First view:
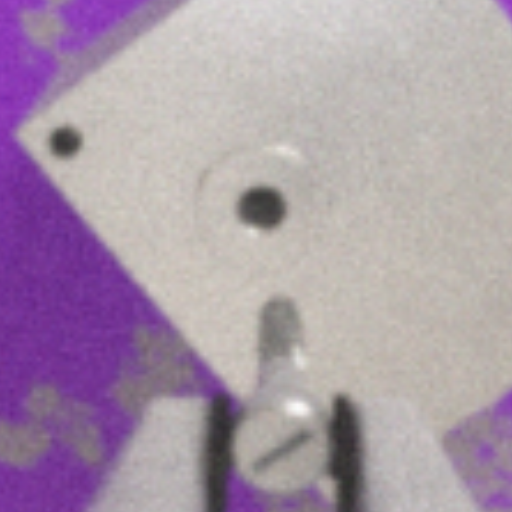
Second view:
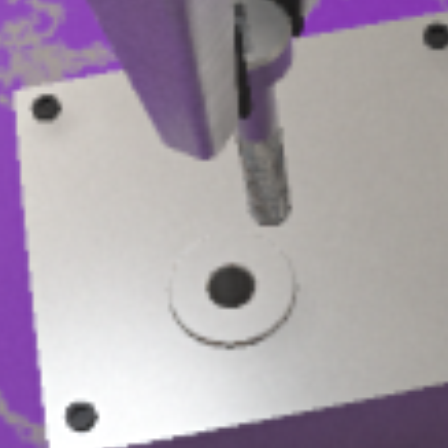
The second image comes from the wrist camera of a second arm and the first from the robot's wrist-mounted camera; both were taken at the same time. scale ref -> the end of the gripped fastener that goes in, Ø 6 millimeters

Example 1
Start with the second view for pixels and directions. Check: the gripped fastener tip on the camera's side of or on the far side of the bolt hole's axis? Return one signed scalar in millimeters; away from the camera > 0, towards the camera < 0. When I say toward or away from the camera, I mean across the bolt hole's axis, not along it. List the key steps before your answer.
The second view: leading end at (270, 209), bolt hole at (231, 286)
The first view: leading end at (279, 315), bolt hole at (261, 209)
Let g be the gap along the axis, d the offset away from the second view's camera, and s the offset to the right in the second view
s ≈ 7.5 mm
In the second view it looks 9.3 mm out along the axis: 0.48 g + 0.88 d - 0.03 s = 9.3
In the first view it looks 14.3 mm out along the axis: 0.31 g - 0.6 d + 0.73 s = 14.3
Solving: g = 24.0 mm, d = -2.3 mm
=> -2.3
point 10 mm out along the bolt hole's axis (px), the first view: (260, 231)
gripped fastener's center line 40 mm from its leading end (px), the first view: (281, 450)
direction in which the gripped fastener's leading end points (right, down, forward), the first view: [-0.02, -0.18, 0.98]
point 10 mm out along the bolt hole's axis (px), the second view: (224, 254)
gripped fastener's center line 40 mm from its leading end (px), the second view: (242, 28)
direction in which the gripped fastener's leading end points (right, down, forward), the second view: [0.03, 0.59, 0.80]
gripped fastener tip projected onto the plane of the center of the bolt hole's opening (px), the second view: (281, 289)
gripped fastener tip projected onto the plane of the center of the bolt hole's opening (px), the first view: (280, 255)
